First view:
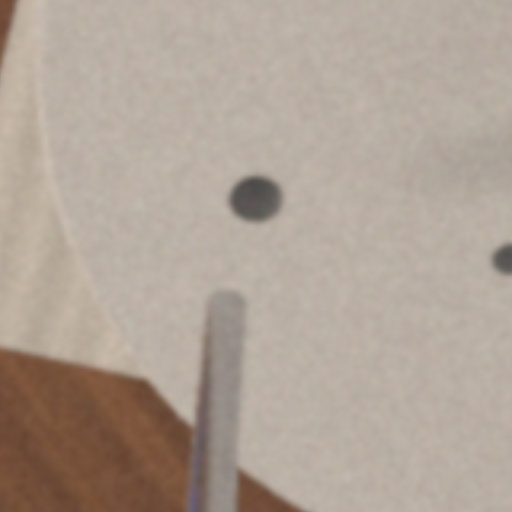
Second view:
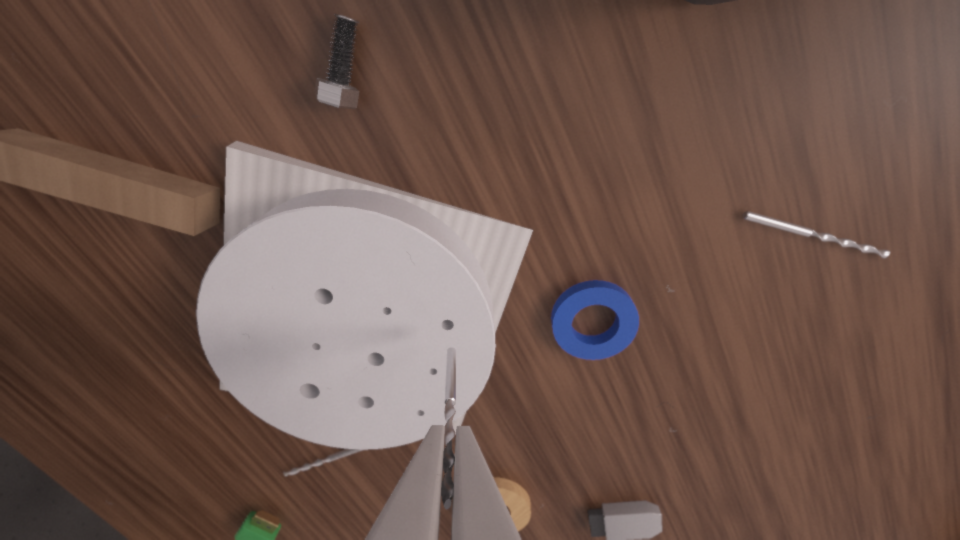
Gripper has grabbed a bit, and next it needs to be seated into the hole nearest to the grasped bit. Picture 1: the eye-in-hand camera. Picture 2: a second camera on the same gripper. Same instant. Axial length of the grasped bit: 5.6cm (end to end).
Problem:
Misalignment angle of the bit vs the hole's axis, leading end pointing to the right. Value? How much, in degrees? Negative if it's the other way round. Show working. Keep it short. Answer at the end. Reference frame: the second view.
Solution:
Leading end at [451, 350]
50 mm back along its center line: [448, 480]
If it were straight, that would be at [442, 486]
The difference has a component of 4.9 px to the right
At about 4.44 px/mm, that's 4.9 / 4.44 = 1.1 mm
Its back end leans asin(1.1 / 50) = 1° that way, so its leading end points to the left
Final answer: -1
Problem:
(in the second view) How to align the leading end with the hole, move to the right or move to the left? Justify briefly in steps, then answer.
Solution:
Leading end at [451, 350], hole at [447, 325]
Gap along the axis ≈ 15.0 mm
Pushed straight in, it lands at [453, 325]
Its miss has a component of 5.7 px to the right
Scale that way ≈ 2.74 px/mm
Offset = 5.7 / 2.74 = 2.1 mm
Final answer: Left
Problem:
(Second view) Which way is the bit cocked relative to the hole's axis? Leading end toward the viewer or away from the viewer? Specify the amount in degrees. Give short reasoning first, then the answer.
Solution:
If it were straight, the bit would be seen about 37° from end-on
It's seen about 35° from end-on
Its back end leans 37 - 35 = 2° toward the viewer, so its leading end points away from the viewer
Final answer: 2 degrees away
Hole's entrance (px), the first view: [256, 199]
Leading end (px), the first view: [226, 303]
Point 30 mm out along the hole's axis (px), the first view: [251, 436]
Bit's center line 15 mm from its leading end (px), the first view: [215, 440]
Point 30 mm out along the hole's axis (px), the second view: [442, 380]
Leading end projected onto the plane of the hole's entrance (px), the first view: [231, 196]
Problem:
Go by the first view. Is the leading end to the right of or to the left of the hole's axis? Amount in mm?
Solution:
2.1 mm left
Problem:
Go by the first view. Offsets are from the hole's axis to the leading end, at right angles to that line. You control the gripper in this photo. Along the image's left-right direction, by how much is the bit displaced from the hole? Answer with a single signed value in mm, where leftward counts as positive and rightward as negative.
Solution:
+2.1 mm
